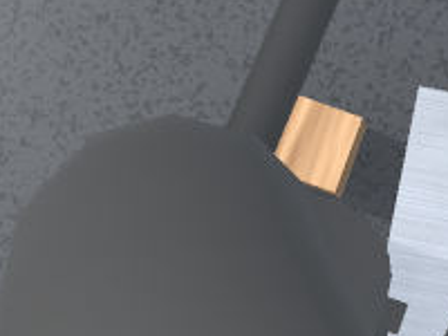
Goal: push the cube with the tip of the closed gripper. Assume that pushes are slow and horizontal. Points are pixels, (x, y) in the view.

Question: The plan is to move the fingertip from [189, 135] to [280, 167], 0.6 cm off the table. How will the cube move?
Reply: It slides, and turns counterclockwise by about 50° (seen from above).
